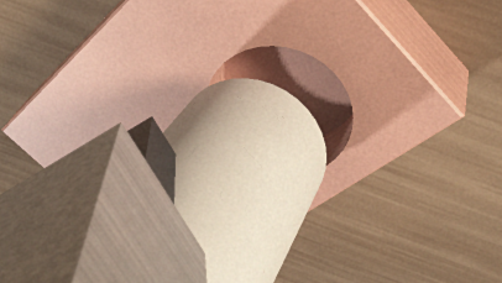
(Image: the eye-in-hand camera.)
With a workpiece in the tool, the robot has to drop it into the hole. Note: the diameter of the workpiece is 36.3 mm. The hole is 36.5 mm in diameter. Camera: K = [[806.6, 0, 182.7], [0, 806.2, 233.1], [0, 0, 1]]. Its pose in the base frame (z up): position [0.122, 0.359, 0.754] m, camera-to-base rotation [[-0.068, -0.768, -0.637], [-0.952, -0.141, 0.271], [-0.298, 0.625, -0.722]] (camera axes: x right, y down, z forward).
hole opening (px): [277, 114]
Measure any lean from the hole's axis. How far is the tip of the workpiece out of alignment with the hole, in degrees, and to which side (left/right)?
5 degrees, right
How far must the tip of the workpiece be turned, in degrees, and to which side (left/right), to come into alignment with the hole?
5 degrees, left
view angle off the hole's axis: 34 degrees
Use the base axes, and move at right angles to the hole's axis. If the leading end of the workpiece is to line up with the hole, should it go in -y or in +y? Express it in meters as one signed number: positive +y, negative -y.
-0.0037
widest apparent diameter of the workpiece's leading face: 154 px
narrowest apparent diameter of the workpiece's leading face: 130 px
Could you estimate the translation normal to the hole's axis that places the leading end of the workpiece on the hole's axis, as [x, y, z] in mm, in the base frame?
[2.5, -3.7, 0.0]
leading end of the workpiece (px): [250, 151]
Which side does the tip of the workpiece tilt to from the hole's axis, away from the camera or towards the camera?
away
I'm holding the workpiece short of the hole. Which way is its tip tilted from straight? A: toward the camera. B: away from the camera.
B
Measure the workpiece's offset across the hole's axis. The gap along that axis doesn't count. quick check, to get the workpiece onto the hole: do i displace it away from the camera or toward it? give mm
toward the camera, 3.6 mm
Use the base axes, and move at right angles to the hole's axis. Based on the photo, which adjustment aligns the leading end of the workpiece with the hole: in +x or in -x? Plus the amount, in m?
0.0025 m +x
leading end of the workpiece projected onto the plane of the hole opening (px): [262, 122]
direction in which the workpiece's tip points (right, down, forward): [0.36, -0.53, 0.76]
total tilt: 7 degrees
